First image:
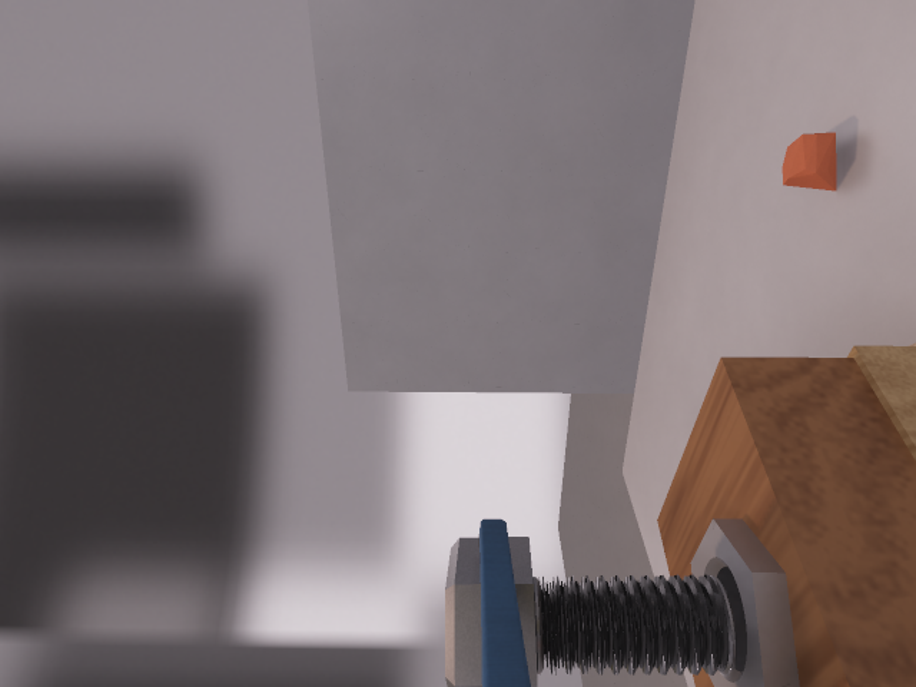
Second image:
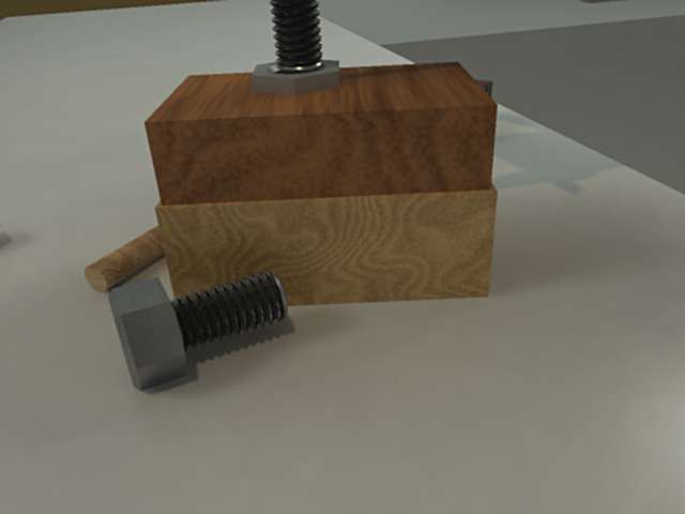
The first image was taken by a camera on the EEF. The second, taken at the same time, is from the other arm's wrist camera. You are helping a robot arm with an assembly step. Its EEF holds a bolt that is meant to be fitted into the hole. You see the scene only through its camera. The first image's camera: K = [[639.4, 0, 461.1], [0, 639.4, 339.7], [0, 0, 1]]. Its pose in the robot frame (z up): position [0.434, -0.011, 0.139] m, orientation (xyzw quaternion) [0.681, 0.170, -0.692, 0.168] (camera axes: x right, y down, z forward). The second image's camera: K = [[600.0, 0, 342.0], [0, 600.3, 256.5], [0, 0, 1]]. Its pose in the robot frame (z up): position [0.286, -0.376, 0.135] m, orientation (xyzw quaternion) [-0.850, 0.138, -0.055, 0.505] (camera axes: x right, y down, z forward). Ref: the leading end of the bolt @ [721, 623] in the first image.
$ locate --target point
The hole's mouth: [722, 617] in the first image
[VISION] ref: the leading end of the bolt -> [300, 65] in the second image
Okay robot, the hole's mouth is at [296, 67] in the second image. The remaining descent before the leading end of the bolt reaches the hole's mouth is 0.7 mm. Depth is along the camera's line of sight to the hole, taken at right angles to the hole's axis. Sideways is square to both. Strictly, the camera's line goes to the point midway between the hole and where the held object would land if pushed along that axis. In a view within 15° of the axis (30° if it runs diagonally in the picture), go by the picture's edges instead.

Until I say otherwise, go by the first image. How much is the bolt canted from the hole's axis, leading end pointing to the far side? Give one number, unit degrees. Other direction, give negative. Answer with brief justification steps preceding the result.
If it were straight, the bolt would be seen about 70° from end-on
It's seen about 74° from end-on
Its tail end leans 74 - 70 = 4° to the far side, so its leading end points to the near side
So: -4

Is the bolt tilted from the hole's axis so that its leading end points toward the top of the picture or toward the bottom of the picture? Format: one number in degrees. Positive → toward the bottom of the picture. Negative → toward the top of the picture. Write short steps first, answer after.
Leading end at [721, 623]
50 mm back along its center line: [484, 624]
If it were straight, that would be at [484, 620]
The difference has a component of 3.9 px toward the bottom of the picture
At about 5.1 px/mm, that's 3.9 / 5.1 = 0.8 mm
Its tail end leans asin(0.8 / 50) = 1° that way, so its leading end points toward the top of the picture
So: -1
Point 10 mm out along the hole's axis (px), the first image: [675, 616]
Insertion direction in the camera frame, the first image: [1.00, 0.01, -0.02]
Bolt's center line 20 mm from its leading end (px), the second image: [295, 14]
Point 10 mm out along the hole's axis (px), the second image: [294, 42]
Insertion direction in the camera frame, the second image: [0.05, 0.87, 0.48]
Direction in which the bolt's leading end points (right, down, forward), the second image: [0.05, 0.84, 0.54]
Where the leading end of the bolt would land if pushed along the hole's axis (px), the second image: [300, 67]
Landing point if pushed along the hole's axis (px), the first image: [725, 623]
